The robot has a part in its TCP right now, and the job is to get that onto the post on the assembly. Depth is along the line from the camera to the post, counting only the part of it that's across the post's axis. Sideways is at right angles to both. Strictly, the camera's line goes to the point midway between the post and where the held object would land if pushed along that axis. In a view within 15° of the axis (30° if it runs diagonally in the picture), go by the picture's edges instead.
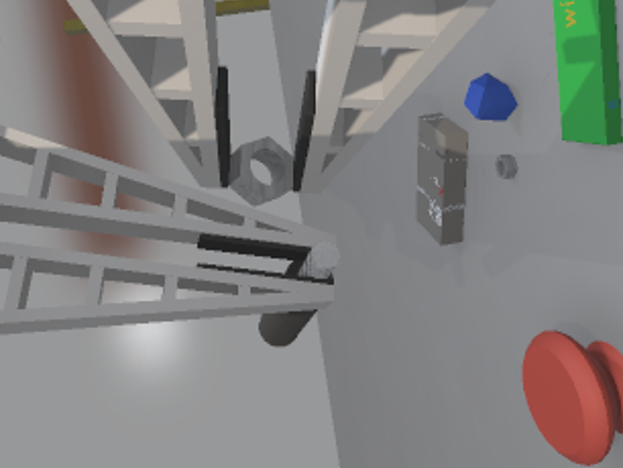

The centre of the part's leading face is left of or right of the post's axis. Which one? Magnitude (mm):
23.5 mm left
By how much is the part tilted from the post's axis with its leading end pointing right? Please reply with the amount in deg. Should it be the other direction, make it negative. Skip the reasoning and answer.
-18
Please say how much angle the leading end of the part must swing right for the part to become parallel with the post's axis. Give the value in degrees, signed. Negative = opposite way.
18
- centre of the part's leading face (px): (254, 177)
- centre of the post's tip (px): (326, 254)
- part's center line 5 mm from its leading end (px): (264, 169)
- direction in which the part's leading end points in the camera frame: [-0.39, 0.32, 0.86]
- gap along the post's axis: 31.5 mm
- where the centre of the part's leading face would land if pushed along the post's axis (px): (240, 225)
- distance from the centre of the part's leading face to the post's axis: 23.7 mm
